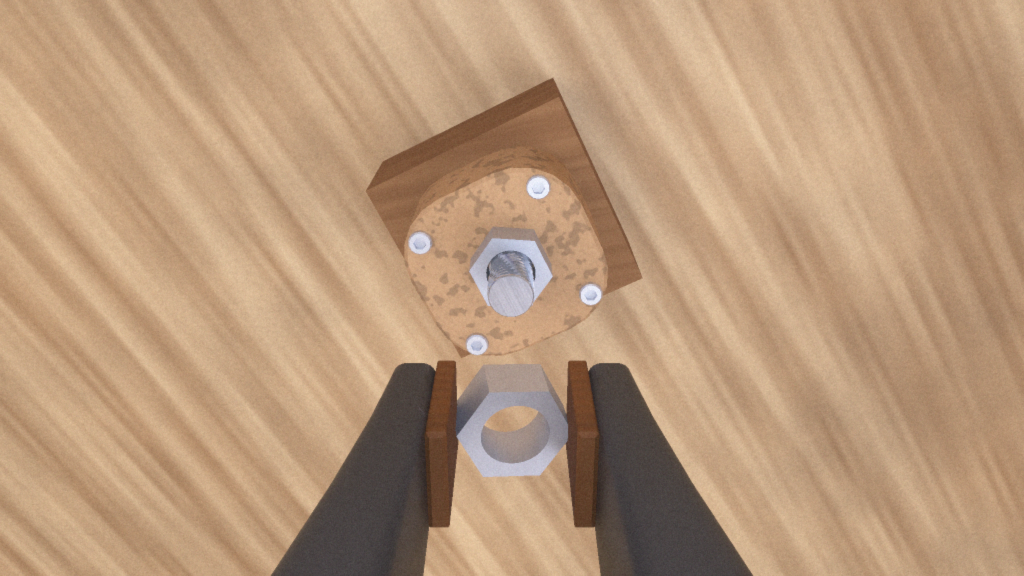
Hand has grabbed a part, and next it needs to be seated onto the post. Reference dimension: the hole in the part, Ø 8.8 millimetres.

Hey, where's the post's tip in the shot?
(510, 296)
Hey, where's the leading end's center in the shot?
(508, 404)
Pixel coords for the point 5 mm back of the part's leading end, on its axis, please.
(513, 426)
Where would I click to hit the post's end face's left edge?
(487, 296)
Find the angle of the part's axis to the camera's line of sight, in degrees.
35 deg
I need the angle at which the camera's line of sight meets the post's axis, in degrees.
23 deg
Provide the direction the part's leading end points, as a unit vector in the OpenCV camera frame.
[-0.14, -0.44, 0.89]
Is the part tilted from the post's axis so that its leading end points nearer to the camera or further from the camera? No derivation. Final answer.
nearer
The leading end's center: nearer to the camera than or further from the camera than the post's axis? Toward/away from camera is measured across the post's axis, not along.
further
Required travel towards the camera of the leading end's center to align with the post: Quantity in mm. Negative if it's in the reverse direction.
2
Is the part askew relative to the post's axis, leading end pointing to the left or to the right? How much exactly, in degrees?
left, 8 deg
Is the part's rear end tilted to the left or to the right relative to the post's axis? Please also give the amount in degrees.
right, 8 deg
